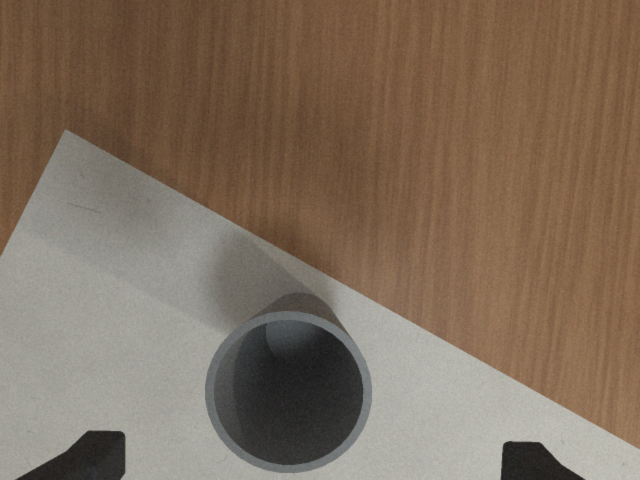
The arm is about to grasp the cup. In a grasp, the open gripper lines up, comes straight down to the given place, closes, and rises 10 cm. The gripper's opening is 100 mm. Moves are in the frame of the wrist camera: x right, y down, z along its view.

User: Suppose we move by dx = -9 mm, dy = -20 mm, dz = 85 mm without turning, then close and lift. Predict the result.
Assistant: It's held firmly, and lifts cleanly.

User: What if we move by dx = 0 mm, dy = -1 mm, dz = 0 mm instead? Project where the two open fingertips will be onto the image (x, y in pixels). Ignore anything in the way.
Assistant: [126, 447] and [500, 457]

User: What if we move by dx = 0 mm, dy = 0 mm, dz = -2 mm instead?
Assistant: [123, 456] and [503, 466]

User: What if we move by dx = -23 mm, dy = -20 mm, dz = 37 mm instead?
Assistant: [110, 343] and [390, 351]

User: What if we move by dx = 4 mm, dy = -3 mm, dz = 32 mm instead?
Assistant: [180, 395] and [471, 403]

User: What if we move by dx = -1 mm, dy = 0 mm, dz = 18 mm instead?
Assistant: [151, 422] and [471, 430]

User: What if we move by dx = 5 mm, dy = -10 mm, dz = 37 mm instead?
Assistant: [189, 372] and [469, 379]
